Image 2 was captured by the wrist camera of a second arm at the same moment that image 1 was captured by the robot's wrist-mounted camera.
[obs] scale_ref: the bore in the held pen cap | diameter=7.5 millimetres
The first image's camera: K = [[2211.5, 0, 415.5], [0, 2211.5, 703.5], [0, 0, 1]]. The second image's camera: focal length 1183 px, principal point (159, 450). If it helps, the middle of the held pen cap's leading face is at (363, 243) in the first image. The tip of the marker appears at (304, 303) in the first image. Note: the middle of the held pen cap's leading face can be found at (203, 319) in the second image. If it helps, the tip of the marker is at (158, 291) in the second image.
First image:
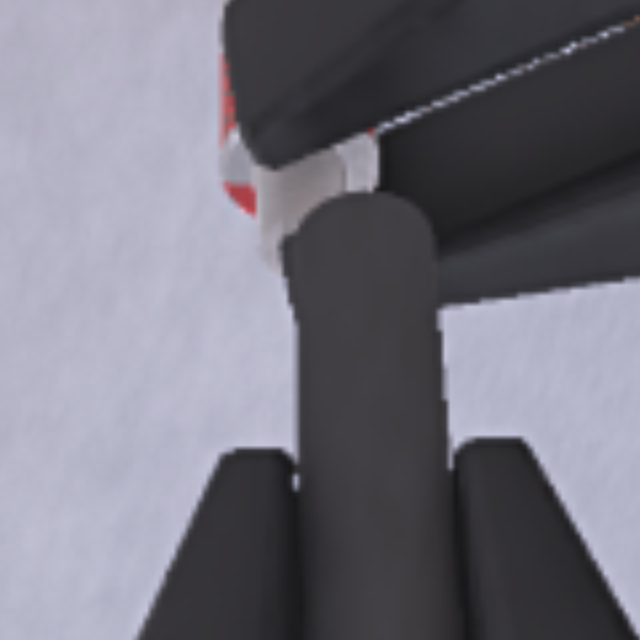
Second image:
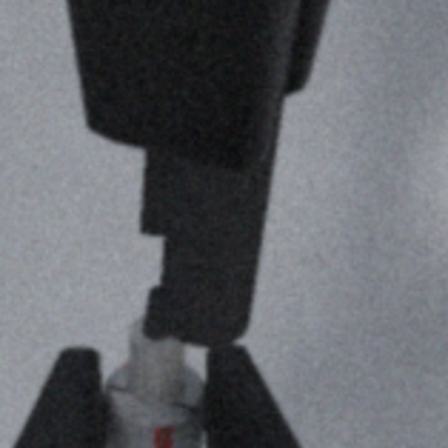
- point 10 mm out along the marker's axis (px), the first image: (307, 408)
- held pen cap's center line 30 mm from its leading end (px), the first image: (379, 580)
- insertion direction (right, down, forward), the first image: [-0.05, -0.81, 0.58]
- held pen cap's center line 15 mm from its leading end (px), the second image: (218, 193)
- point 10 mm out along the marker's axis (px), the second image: (160, 211)
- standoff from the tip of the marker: 1.3 mm
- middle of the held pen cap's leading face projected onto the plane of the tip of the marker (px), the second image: (202, 329)
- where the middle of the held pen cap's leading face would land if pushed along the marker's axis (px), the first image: (363, 231)

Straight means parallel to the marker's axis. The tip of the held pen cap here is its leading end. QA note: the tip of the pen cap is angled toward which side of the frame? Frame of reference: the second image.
Left

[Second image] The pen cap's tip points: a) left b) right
a

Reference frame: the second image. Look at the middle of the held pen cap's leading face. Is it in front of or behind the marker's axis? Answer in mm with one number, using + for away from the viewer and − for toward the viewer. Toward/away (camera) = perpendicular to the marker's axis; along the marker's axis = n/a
-6.0
